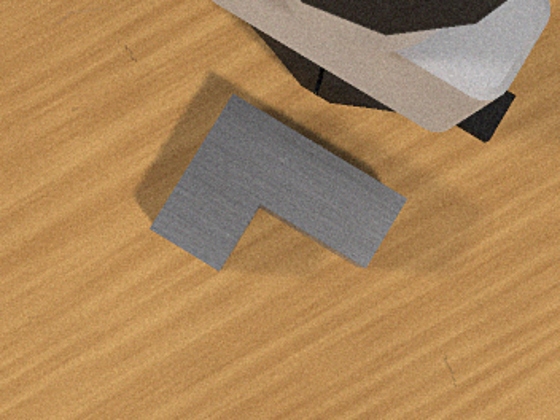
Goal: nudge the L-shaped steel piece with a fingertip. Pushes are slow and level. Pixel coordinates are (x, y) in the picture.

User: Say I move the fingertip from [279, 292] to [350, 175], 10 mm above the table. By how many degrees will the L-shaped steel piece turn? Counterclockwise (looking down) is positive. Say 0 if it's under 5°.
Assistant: 40
